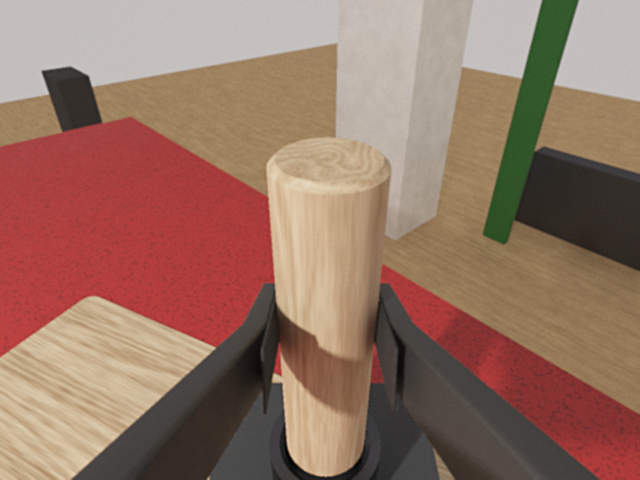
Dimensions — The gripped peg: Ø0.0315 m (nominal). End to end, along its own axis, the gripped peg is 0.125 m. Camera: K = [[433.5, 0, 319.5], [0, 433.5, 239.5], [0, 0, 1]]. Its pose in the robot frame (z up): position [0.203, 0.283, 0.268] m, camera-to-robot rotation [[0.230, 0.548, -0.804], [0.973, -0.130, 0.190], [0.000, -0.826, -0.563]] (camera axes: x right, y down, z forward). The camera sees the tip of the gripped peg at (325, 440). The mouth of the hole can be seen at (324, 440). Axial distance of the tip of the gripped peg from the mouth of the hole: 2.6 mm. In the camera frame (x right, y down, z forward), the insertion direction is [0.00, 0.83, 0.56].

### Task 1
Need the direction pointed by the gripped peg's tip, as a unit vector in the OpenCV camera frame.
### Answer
[0.00, 0.83, 0.56]
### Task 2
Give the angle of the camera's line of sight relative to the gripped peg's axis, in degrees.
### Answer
30.9 degrees
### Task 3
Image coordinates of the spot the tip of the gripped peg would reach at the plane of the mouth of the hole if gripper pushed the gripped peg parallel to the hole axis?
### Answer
(325, 443)
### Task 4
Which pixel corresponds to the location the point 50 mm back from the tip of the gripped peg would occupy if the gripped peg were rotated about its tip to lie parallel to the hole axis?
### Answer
(326, 359)
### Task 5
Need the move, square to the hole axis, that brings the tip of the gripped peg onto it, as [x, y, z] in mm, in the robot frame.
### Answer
[-1.5, 0.1, 0.0]
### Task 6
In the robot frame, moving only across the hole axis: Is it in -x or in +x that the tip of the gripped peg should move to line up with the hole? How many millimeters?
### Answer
-x, 1 mm
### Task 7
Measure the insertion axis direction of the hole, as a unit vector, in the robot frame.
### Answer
[0.00, 0.00, -1.00]
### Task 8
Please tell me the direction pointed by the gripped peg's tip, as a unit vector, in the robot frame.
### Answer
[0.00, 0.00, -1.00]
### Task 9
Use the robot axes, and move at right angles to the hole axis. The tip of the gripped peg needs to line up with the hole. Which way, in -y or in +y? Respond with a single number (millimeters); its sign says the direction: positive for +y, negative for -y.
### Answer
0
